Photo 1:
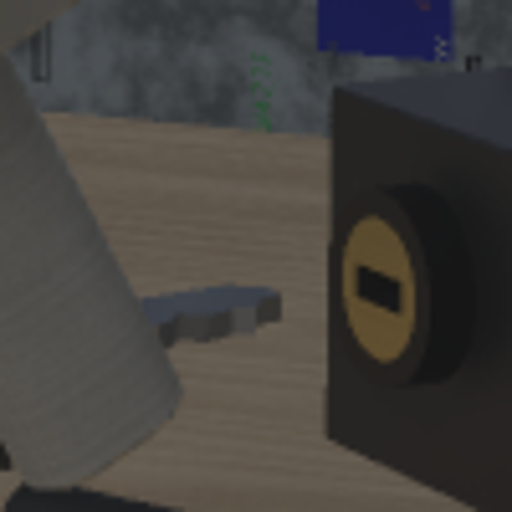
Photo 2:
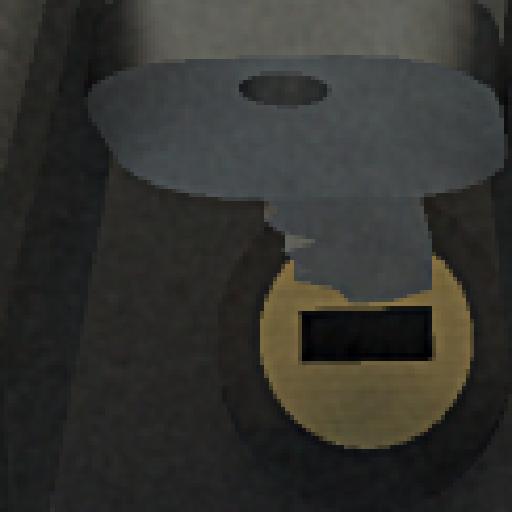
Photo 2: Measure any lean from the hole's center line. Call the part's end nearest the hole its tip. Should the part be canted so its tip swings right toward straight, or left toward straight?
Left
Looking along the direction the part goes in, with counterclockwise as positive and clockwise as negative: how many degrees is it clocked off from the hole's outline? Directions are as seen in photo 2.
-3°
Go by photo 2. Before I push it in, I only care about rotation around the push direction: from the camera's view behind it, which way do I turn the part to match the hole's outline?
Counterclockwise
